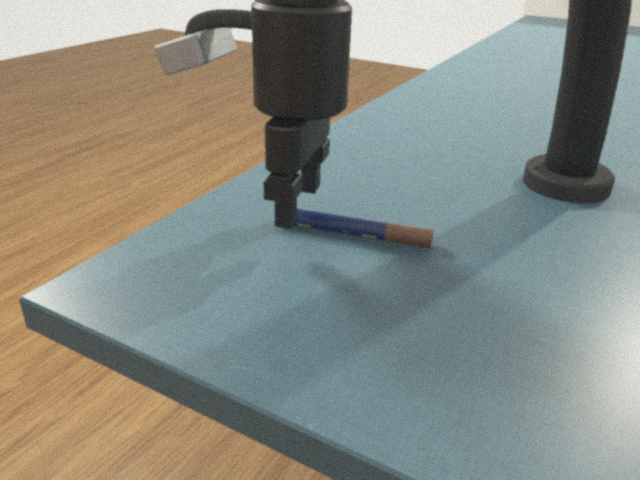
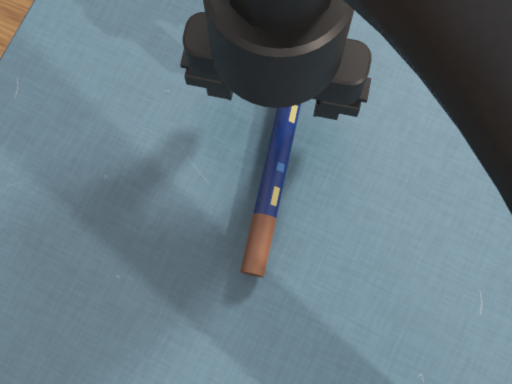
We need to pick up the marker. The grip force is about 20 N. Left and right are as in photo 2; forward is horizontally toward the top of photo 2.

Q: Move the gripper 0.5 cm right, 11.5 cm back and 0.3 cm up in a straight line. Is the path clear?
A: Yes
